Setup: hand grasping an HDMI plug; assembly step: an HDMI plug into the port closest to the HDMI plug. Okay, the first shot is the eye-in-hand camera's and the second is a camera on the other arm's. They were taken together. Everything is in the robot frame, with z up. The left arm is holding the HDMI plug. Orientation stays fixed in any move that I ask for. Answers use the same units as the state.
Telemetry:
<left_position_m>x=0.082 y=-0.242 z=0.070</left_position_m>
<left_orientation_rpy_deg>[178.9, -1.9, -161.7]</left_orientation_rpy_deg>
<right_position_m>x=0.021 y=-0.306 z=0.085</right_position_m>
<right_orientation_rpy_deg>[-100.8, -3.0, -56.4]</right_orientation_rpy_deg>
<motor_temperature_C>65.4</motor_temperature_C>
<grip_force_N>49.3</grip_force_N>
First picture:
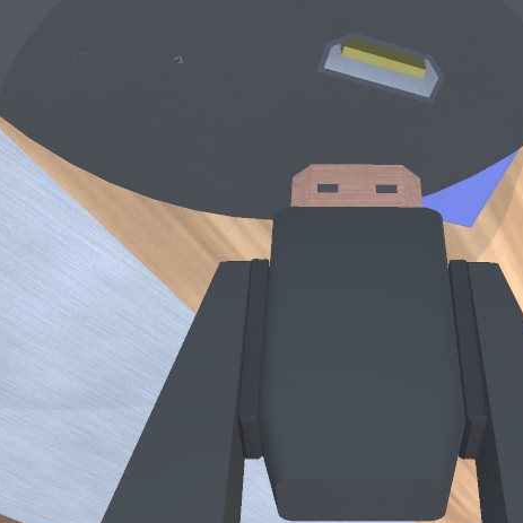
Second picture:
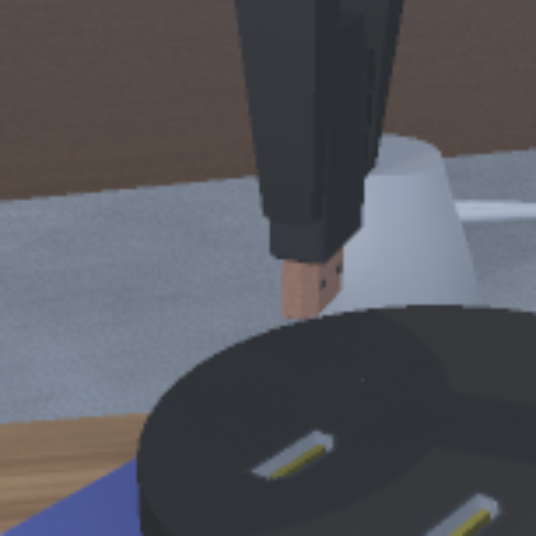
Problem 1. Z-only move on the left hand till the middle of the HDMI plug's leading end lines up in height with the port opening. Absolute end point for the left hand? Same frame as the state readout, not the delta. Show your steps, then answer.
Now at x=0.082 y=-0.242 z=0.070
Move by x=0.000 y=0.000 z=-0.023
x: 0.082 + 0.000 = 0.082
y: -0.242 + 0.000 = -0.242
z: 0.070 - 0.023 = 0.047
Answer: x=0.082 y=-0.242 z=0.047
